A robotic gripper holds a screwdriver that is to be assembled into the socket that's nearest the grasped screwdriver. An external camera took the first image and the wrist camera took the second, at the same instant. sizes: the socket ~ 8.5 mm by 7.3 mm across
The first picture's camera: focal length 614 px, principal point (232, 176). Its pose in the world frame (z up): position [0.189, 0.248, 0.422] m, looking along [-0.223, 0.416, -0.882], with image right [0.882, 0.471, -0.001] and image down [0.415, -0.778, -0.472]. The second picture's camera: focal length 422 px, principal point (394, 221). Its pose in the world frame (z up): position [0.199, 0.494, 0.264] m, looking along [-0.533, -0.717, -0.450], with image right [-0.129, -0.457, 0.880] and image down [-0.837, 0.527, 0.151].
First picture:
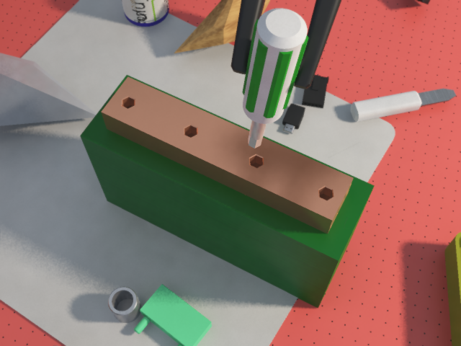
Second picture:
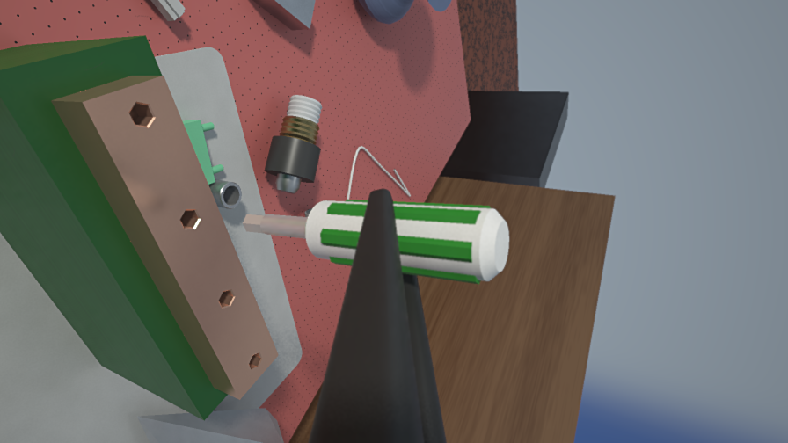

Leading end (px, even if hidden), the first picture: (254, 142)
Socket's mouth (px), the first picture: (256, 161)
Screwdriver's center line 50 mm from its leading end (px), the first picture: (266, 91)
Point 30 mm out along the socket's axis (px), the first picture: (258, 133)
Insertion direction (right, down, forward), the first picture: [0.00, 0.47, 0.88]
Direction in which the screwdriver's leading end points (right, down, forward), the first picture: [-0.08, 0.42, 0.90]
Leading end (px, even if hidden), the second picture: (249, 222)
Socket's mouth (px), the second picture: (190, 219)
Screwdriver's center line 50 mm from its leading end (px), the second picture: (355, 232)
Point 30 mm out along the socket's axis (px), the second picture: (243, 231)
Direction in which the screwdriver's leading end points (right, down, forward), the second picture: [-0.87, -0.06, 0.50]
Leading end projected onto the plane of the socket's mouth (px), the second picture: (200, 212)
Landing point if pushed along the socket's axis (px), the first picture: (252, 168)

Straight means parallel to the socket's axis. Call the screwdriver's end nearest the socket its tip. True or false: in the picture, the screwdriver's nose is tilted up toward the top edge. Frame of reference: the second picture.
False

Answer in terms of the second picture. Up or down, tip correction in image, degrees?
Up 4°

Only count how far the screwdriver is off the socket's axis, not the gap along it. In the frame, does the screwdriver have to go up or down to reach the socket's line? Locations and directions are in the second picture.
It has to go down in the frame.

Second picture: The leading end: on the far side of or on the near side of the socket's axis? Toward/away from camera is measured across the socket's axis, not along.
Far side

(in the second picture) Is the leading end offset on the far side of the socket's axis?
Yes

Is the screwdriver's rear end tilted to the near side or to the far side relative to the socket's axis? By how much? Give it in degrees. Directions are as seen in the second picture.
Near side, 4°

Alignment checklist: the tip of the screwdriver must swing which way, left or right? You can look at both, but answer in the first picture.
right
